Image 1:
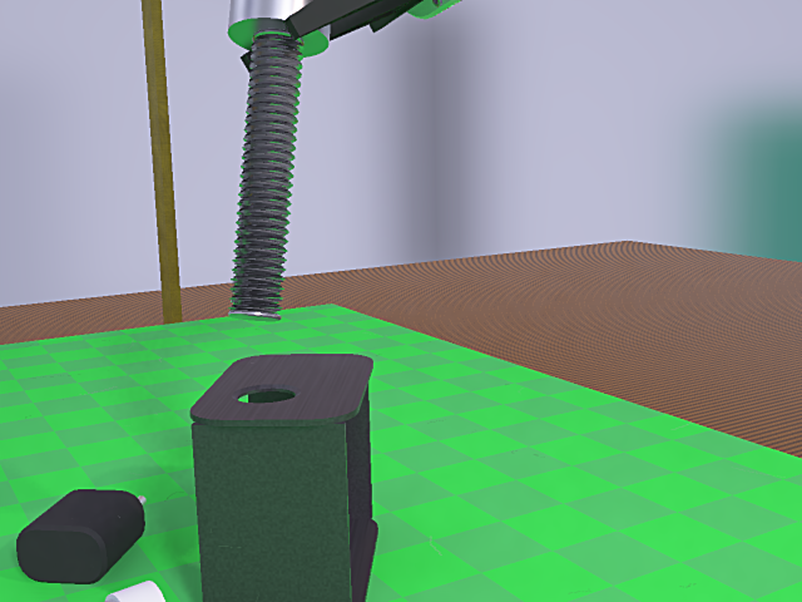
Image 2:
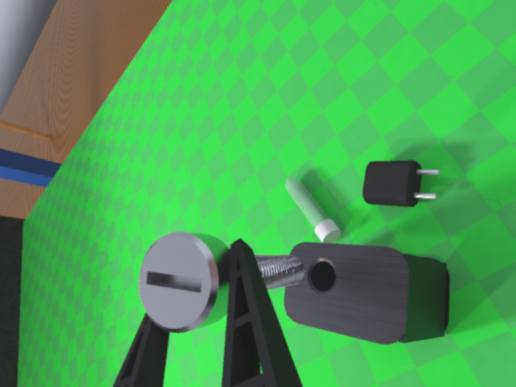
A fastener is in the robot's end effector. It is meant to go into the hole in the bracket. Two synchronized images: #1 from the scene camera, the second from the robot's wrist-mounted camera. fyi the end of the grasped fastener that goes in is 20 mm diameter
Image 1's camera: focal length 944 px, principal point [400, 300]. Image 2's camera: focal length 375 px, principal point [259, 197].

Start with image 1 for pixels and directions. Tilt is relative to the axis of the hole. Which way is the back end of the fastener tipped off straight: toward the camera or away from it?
The back end is tipped away from the camera.

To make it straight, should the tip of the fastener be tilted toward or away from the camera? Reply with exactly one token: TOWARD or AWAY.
AWAY

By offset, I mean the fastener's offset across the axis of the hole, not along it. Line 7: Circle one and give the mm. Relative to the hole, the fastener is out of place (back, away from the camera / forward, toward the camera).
Forward, toward the camera, 4 mm

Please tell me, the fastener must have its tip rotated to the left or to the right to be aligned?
To the right.

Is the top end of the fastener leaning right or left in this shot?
Right.

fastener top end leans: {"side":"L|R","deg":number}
{"side":"R","deg":7.7}

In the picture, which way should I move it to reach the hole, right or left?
right

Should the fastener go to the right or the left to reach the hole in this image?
The right

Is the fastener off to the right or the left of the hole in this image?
The left
